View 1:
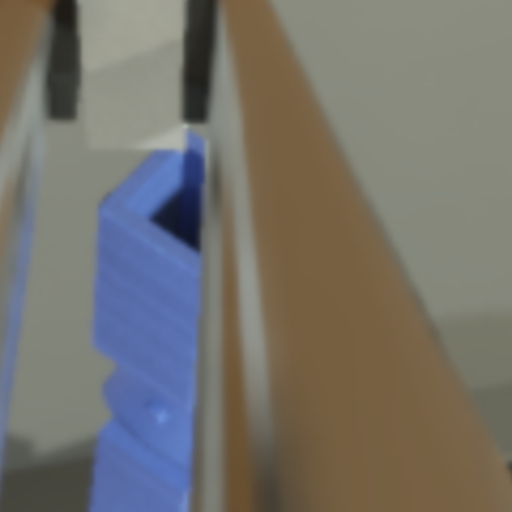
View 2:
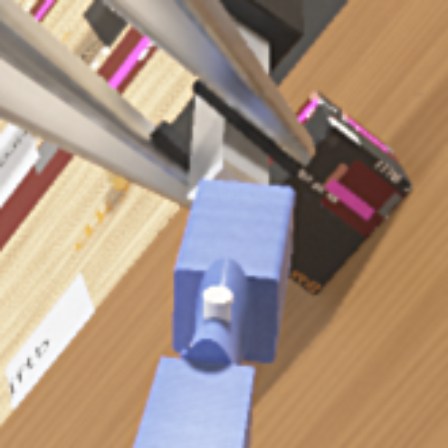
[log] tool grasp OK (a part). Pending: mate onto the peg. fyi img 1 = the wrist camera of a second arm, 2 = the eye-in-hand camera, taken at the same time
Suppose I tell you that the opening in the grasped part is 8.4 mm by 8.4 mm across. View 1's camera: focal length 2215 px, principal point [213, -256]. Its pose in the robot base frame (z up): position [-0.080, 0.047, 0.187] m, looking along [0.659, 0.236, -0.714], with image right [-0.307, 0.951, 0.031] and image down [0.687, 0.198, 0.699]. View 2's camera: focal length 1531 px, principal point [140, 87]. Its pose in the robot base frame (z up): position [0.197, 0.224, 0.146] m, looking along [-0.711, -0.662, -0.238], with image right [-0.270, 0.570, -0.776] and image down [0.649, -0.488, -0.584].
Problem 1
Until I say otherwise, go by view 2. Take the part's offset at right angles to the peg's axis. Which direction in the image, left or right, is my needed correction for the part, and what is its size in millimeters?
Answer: Left, 2.3 mm
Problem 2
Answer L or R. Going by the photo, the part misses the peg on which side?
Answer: R
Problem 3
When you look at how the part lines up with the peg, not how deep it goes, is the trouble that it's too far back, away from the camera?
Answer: No
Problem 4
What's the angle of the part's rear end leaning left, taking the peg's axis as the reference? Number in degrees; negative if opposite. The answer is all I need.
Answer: 6
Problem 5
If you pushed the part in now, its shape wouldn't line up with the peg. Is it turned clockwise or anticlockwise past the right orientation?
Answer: It's turned anticlockwise past it.
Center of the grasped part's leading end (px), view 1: [193, 199]
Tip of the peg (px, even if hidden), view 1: [139, 114]
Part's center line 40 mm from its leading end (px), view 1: [169, 461]
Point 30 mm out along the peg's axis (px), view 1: [146, 310]
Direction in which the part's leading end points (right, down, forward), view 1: [0.06, -0.76, -0.65]
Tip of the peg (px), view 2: [227, 195]
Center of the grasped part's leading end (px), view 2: [245, 222]
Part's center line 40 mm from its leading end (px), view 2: [198, 438]
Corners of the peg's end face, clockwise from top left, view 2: [222, 166], [261, 192], [232, 224], [194, 199]
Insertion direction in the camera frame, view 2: [0.07, -0.47, 0.88]
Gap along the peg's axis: 11.7 mm
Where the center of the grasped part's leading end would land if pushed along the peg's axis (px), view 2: [246, 173]
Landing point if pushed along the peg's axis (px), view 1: [192, 117]
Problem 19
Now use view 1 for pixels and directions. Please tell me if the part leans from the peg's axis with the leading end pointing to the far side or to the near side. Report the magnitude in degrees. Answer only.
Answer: Far side, 5°
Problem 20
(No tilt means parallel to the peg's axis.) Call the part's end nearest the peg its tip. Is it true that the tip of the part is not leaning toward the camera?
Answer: Yes
